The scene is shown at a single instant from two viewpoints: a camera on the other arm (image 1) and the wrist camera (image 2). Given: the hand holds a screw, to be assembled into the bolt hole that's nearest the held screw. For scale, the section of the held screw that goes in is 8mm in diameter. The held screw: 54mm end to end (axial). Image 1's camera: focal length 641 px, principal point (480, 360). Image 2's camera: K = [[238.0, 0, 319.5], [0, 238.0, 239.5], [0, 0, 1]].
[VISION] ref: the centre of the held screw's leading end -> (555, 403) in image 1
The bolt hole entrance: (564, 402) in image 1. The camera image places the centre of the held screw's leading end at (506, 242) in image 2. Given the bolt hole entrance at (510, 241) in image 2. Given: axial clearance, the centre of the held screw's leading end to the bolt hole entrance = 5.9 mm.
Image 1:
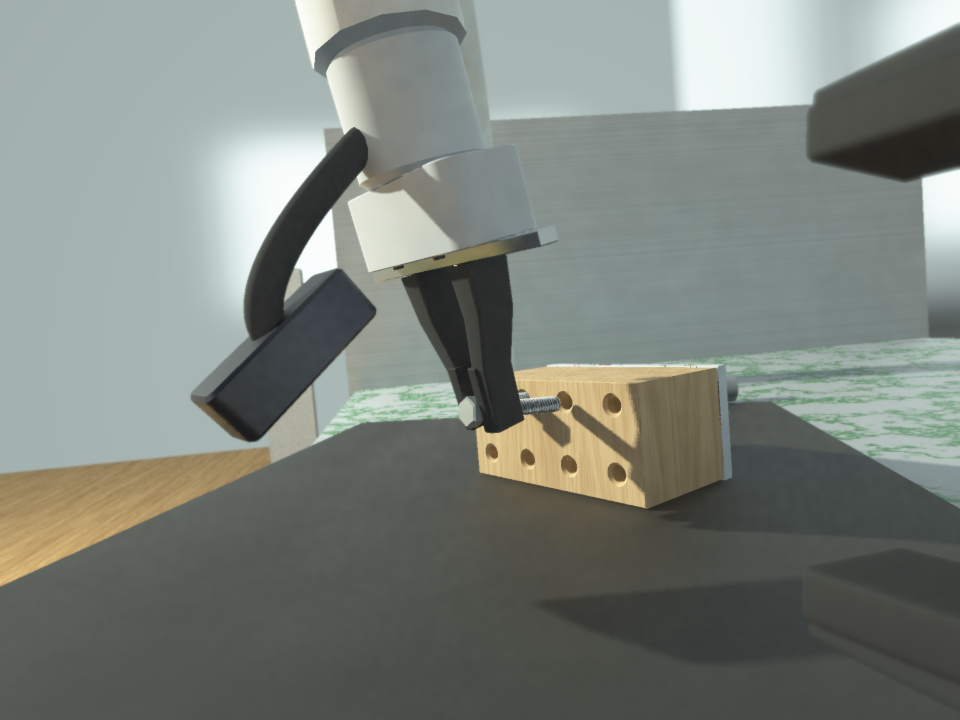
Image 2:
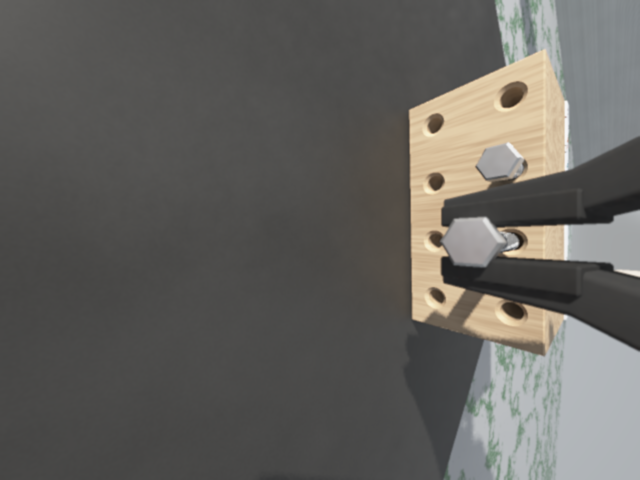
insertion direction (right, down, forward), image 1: [0.78, -0.10, 0.62]
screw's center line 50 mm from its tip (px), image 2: (472, 242)
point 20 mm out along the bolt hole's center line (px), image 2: (496, 244)
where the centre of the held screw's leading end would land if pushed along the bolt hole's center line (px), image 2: (510, 241)
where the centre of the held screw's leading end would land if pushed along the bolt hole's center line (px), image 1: (564, 402)
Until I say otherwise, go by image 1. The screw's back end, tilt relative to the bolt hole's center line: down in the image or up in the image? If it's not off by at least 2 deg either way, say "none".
up
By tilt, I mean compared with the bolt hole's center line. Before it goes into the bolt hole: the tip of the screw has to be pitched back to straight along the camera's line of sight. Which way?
Away from the lens
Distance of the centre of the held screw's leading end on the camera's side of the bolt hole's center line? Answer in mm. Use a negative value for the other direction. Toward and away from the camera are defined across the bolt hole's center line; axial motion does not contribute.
0
